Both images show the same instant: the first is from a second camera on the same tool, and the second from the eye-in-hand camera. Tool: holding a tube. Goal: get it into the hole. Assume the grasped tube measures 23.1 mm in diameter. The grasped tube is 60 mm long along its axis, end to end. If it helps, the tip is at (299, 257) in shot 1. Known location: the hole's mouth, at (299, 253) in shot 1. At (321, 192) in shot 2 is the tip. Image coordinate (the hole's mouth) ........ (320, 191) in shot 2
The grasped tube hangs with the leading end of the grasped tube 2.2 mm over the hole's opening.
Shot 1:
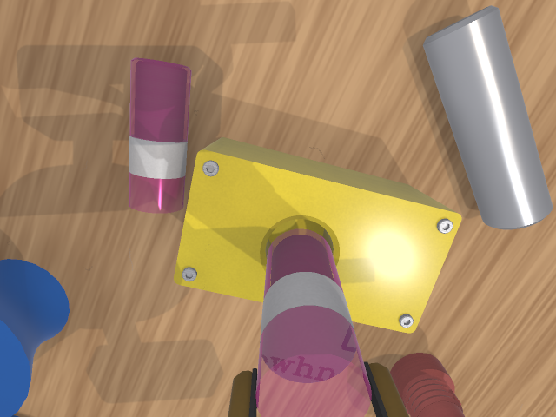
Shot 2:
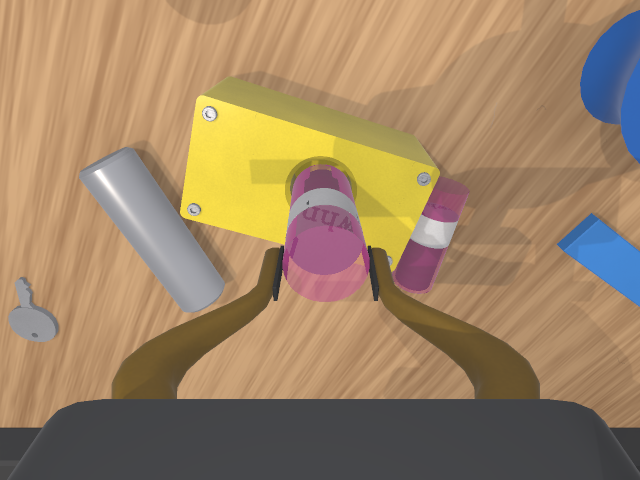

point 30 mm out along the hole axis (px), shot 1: (307, 296)
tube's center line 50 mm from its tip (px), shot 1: (309, 362)
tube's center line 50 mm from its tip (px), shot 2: (325, 249)
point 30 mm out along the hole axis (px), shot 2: (320, 225)
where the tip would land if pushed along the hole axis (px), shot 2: (321, 190)
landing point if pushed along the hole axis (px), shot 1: (299, 254)
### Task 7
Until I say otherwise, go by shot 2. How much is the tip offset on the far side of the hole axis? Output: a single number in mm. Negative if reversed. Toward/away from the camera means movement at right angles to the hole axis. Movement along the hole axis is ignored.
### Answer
-1
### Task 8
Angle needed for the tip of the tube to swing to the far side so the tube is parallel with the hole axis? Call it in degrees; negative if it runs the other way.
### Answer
-4
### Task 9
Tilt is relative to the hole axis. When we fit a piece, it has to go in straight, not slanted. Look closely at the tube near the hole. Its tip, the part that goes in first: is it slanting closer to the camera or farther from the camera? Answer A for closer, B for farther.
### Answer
B
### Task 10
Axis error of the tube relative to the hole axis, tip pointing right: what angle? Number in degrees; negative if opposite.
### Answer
-2
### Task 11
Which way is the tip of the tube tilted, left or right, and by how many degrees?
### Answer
Left, 2 degrees
